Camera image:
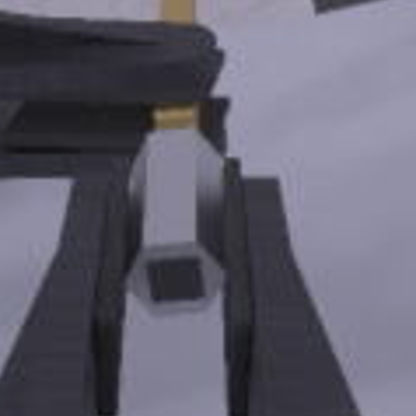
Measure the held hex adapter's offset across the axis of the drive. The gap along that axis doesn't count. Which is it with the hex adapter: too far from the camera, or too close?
Too close to the camera, 3 mm.

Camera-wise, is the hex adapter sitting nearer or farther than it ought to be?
nearer
